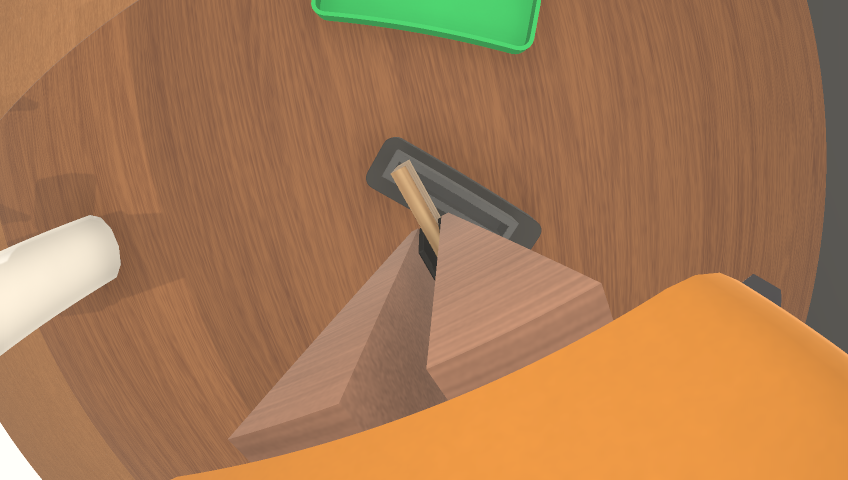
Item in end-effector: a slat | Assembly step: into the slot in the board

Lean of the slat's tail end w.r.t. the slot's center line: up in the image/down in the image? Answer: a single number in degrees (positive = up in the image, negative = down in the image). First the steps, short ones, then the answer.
Leading end at (435, 221)
30 mm back along its center line: (437, 237)
If it were straight, that would be at (437, 238)
The difference has a component of 1.1 px up in the image
At about 2.33 px/mm, that's 1.1 / 2.33 = 0.5 mm
Its tail end leans asin(0.5 / 30) = 1° that way, so its leading end points down in the image
Answer: +1
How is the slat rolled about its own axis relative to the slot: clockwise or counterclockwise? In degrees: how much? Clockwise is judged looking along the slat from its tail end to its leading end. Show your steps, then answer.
Across its leading end, its midline runs from (430, 224) to (441, 218)
Matched to the slot, that would run from (432, 226) to (439, 215)
So it's rolled about 31° clockwise
Answer: 31° clockwise
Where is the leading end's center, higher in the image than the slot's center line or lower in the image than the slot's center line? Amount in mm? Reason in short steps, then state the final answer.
Leading end at (435, 221), slot at (452, 200)
Gap along the axis ≈ 7.6 mm
Pushed straight in, it lands at (435, 217)
Its miss has a component of 17.5 px down in the image
Scale that way ≈ 1.93 px/mm
Offset = 17.5 / 1.93 = 9.1 mm
Answer: 9.1 mm lower
